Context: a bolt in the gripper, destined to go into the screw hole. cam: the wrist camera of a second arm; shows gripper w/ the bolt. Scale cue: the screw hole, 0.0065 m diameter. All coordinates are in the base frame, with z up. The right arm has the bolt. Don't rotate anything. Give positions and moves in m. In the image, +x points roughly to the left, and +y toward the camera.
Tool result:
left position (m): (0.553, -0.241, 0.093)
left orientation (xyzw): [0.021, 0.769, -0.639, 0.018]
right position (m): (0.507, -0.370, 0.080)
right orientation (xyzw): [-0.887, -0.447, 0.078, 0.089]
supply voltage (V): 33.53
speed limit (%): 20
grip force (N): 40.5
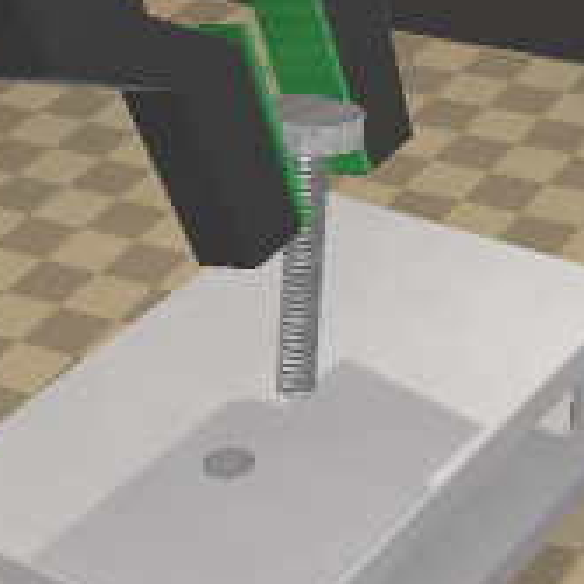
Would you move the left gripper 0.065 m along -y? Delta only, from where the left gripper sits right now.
(0.000, -0.065, 0.000)
